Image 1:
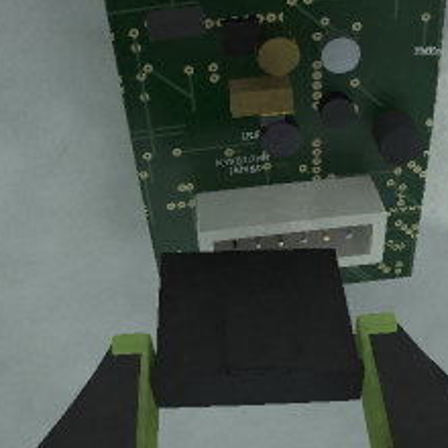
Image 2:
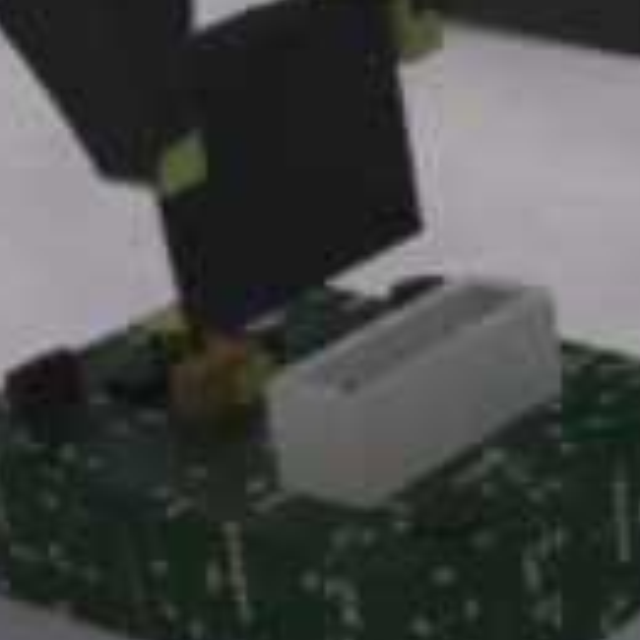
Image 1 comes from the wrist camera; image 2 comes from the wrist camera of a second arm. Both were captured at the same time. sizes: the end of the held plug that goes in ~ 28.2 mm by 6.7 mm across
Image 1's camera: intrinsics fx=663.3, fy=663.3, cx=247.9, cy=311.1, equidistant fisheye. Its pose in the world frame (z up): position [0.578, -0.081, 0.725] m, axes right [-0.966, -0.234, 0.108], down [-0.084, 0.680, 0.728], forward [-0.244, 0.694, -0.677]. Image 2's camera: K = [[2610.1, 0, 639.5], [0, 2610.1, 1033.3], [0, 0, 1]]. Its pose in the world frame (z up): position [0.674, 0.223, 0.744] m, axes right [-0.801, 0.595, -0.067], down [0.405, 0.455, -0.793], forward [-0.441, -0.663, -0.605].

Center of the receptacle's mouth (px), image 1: [294, 247]
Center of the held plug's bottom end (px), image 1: [248, 264]
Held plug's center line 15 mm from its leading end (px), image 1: [253, 332]
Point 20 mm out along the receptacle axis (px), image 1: [313, 330]
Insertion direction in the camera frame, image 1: [-0.11, -0.73, 0.68]
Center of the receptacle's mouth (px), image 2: [412, 335]
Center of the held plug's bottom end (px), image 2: [306, 277]
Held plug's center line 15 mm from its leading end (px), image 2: [279, 133]
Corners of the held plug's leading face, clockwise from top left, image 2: [183, 324], [379, 221], [424, 232], [228, 337]
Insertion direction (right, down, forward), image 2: [0.07, 0.79, 0.61]
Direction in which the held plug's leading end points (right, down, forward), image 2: [0.10, 0.77, 0.63]
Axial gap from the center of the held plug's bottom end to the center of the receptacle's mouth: 0.86 cm
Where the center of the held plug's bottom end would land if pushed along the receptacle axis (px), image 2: [318, 356]
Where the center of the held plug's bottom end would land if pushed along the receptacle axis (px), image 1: [242, 230]
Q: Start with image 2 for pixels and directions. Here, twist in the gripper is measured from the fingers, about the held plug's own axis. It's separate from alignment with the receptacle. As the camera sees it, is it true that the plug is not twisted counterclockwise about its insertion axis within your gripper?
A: Yes
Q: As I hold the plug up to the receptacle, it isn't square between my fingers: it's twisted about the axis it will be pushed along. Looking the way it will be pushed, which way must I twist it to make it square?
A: Counterclockwise
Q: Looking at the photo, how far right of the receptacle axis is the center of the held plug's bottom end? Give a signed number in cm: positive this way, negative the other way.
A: -1.01
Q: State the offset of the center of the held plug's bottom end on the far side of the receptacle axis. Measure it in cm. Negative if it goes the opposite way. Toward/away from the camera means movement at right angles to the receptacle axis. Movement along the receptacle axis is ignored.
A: -0.27
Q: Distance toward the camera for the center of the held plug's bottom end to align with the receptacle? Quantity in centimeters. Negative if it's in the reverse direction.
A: -0.27
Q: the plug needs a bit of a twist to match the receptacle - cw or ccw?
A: ccw
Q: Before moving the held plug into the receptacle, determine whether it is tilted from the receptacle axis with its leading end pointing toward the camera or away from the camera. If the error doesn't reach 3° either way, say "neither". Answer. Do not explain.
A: neither
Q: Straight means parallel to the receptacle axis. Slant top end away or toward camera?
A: away
